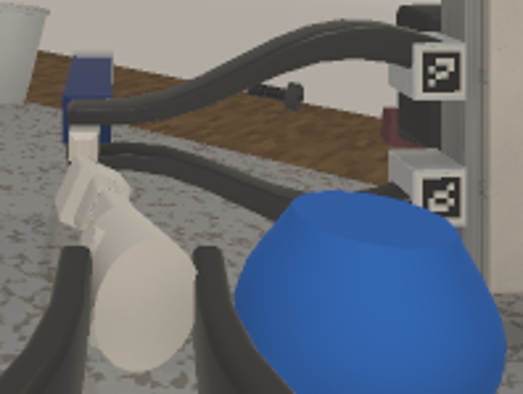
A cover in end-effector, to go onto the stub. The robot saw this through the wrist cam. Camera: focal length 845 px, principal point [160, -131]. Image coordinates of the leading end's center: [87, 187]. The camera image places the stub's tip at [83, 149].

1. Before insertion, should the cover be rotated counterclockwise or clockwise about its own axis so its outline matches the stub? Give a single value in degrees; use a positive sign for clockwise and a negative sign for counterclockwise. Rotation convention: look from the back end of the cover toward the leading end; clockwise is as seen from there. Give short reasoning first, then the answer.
Across its leading end, its midline runs from [76, 212] to [98, 163]
Matched to the stub, that would run from [87, 214] to [87, 160]
So it's rolled about 25° clockwise
Answer: -25

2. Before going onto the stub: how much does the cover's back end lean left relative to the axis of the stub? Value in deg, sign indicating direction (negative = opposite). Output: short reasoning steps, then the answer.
Leading end at [87, 187]
50 mm back along its center line: [111, 235]
If it were straight, that would be at [78, 278]
The difference has a component of 28.0 px right
At about 5.13 px/mm, that's 28.0 / 5.13 = 5.5 mm
Its back end leans asin(5.5 / 50) = 6° that way, so its leading end points left
Answer: -6

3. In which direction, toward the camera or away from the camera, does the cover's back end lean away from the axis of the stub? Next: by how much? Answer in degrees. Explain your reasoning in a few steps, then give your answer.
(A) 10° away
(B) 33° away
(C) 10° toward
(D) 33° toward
Leading end at [87, 187]
50 mm back along its center line: [111, 235]
If it were straight, that would be at [78, 278]
The difference has a component of 43.8 px toward the camera
At about 5.21 px/mm, that's 43.8 / 5.21 = 8.4 mm
Its back end leans asin(8.4 / 50) = 10° that way, so its leading end points away from the camera
Answer: C

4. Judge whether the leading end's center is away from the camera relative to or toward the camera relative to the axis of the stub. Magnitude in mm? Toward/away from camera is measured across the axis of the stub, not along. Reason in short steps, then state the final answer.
Leading end at [87, 187], stub at [83, 149]
Gap along the axis ≈ 22.1 mm
Pushed straight on, it lands at [90, 159]
Its miss has a component of 10.2 px away from the camera
Scale that way ≈ 3.62 px/mm
Offset = 10.2 / 3.62 = 2.8 mm
Answer: Away, 2.8 mm

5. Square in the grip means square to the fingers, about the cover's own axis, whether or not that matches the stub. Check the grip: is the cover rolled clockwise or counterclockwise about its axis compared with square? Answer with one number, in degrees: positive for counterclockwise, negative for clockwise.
-24

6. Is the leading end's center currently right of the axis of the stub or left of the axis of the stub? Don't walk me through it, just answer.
Right

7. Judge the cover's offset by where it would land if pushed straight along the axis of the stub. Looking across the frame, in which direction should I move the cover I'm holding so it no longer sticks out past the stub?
To the left.
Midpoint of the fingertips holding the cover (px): [141, 283]
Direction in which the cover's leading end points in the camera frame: [-0.18, 0.18, 0.97]
